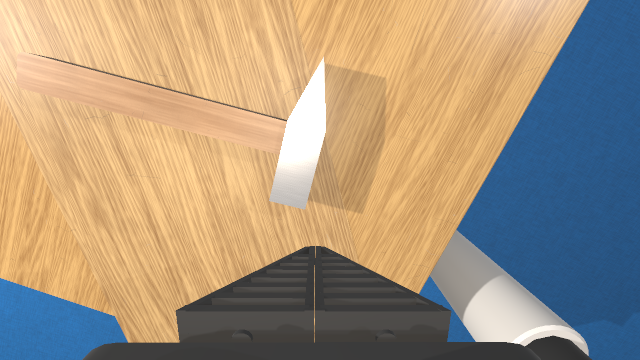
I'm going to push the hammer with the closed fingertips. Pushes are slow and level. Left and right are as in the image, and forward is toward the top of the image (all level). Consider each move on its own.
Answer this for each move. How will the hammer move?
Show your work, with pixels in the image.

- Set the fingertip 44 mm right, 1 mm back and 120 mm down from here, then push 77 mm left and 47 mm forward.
Center of mass: (287, 143)
Path: (365, 187) to (274, 132)
Looking along the push, its line passes 2 mm right of the center of mass.
That leaves almost no lever to turn it.
Answer: It slides along with almost no turn.

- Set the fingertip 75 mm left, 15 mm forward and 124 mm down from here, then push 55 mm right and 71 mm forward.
Center of mass: (287, 143)
Path: (229, 168) to (291, 82)
Looking along the push, its line passes 27 mm left of the center of mass.
Pushing on the left turns it clockwise.
Answer: It slides, and turns clockwise by about 65° (seen from above).
